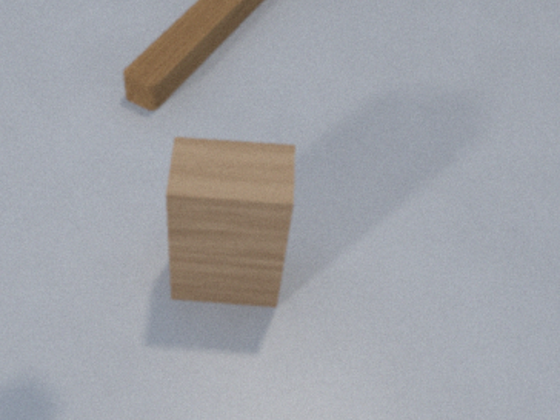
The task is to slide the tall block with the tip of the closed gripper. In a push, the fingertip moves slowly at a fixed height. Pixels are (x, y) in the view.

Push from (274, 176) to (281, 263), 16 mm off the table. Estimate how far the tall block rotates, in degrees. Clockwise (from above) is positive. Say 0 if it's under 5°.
38
